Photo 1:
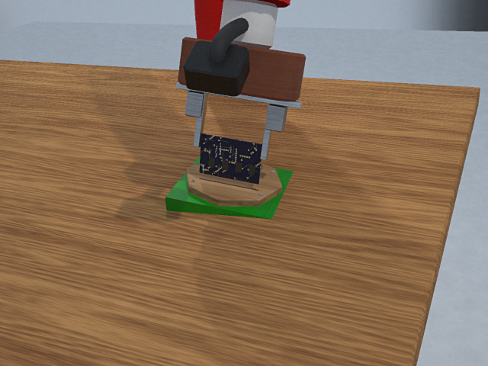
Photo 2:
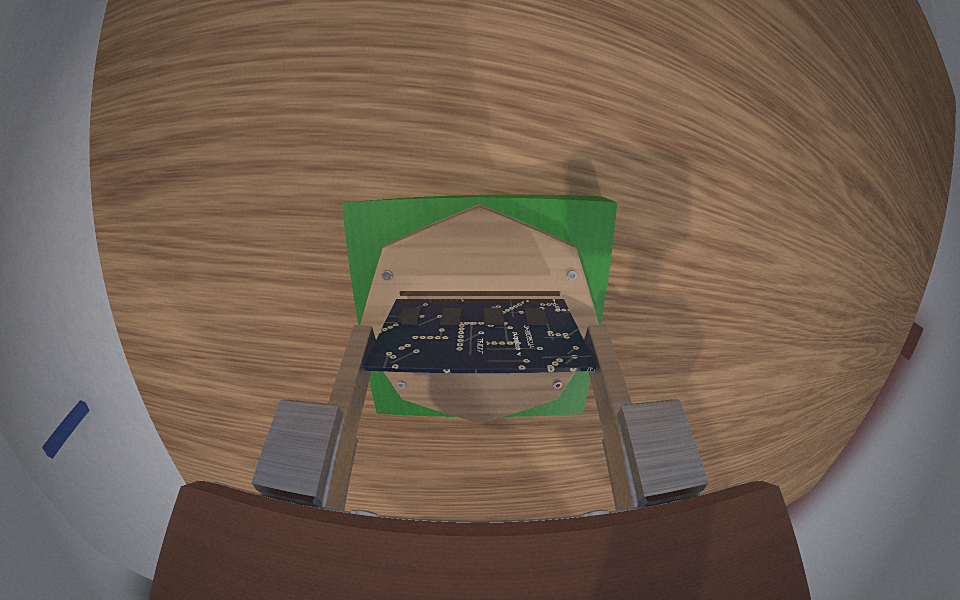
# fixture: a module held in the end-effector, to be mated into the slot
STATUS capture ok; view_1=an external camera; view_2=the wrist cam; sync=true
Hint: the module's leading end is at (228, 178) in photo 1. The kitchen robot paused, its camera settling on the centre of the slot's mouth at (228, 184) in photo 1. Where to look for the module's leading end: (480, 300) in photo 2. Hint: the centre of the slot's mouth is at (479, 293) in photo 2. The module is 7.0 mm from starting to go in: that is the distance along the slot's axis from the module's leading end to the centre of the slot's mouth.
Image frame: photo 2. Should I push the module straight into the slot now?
Yes. It's lined up and straight, so slide it straight in.
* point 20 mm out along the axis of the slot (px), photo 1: (229, 166)
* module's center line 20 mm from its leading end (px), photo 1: (230, 160)
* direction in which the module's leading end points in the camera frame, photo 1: [-0.07, 0.88, 0.47]
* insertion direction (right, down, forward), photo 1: [-0.07, 0.88, 0.47]
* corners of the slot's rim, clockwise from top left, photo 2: (400, 290), (559, 290), (558, 295), (401, 295)
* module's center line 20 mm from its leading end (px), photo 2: (480, 326)
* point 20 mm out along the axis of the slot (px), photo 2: (479, 317)
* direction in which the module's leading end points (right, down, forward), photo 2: [0.00, -0.42, 0.91]
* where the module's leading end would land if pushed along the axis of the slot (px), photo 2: (480, 292)
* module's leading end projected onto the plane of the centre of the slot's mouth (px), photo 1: (228, 184)

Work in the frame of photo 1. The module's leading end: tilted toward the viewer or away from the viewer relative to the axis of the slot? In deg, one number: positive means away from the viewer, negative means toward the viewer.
0

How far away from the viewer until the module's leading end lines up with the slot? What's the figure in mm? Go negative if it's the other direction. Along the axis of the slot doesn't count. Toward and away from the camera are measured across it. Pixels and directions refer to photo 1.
0.2
